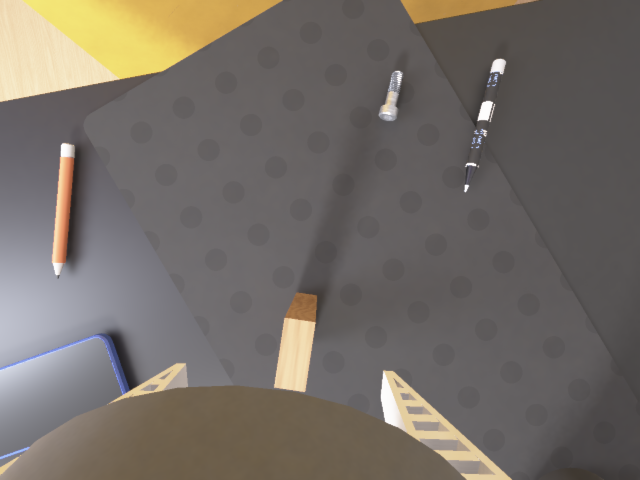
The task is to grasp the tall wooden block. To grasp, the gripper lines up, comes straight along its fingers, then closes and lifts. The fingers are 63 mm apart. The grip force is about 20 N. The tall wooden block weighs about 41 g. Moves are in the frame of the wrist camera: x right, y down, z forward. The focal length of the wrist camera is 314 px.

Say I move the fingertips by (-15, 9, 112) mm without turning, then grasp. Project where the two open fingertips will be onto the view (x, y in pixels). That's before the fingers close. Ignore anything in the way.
(235, 318) and (328, 321)

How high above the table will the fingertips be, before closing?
62 mm

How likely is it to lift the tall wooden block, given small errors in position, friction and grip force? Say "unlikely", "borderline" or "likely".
likely
